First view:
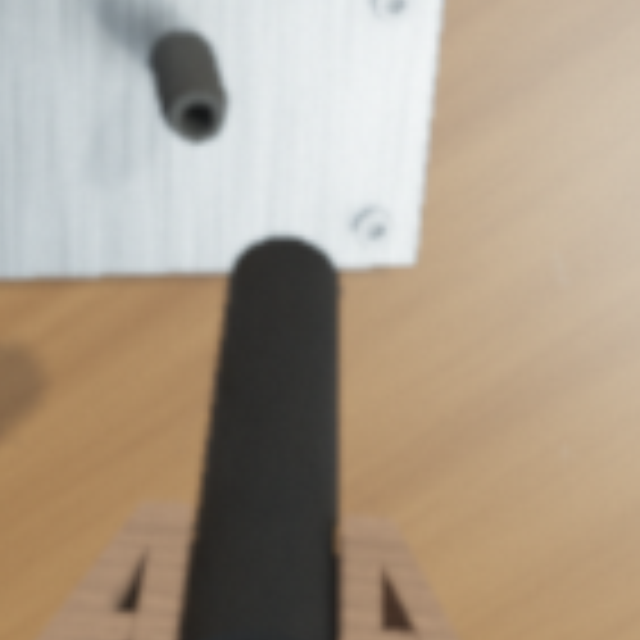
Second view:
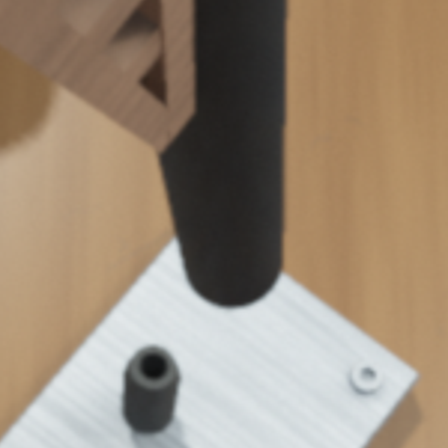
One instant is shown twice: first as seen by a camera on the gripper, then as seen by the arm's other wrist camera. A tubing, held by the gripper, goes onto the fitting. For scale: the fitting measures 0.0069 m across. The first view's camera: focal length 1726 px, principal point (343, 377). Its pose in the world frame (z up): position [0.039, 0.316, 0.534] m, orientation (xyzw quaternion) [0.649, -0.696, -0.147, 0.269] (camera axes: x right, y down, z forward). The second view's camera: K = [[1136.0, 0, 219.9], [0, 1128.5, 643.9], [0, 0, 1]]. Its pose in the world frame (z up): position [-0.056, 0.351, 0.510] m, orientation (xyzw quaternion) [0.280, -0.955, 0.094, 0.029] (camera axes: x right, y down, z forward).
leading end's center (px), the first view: (284, 283)
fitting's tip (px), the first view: (198, 118)
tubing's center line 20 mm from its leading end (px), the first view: (275, 407)
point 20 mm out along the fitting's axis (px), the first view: (225, 221)
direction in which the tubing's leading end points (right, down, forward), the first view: [0.00, -0.51, 0.86]
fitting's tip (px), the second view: (153, 366)
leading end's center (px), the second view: (232, 260)
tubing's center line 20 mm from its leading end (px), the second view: (222, 162)
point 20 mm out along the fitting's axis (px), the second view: (163, 283)
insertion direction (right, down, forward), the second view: [-0.11, 0.16, 0.98]
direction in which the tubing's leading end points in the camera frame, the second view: [0.05, 0.04, 1.00]
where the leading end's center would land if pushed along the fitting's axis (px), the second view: (209, 359)
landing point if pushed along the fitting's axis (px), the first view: (246, 160)
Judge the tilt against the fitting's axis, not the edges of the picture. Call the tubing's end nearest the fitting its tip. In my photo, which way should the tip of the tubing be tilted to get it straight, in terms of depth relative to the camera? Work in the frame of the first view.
Toward the camera
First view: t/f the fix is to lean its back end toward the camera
false
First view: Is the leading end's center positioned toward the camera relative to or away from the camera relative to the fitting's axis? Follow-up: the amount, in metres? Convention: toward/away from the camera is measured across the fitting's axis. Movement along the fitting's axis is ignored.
0.006 m away
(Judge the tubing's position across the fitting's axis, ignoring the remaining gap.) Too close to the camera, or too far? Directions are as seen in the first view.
Too far.
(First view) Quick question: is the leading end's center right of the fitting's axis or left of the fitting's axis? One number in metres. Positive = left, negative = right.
-0.003
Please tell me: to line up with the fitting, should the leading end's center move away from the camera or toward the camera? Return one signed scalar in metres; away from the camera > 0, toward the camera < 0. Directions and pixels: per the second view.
-0.002
